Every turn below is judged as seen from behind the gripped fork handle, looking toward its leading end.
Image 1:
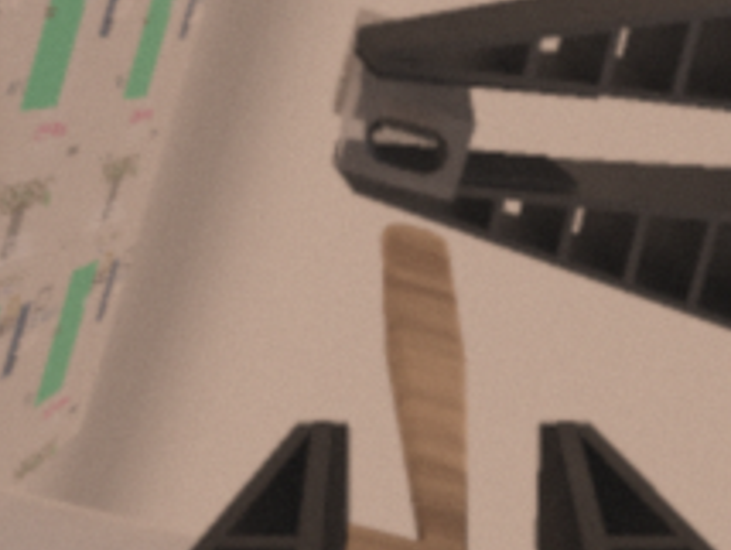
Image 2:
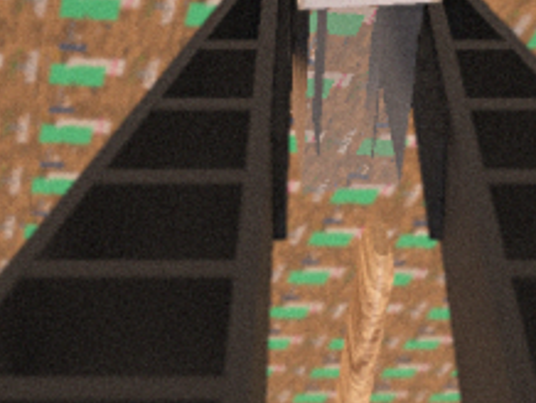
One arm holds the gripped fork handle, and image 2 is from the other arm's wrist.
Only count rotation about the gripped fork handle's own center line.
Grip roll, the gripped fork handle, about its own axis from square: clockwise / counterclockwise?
clockwise

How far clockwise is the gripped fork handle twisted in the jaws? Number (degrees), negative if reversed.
17
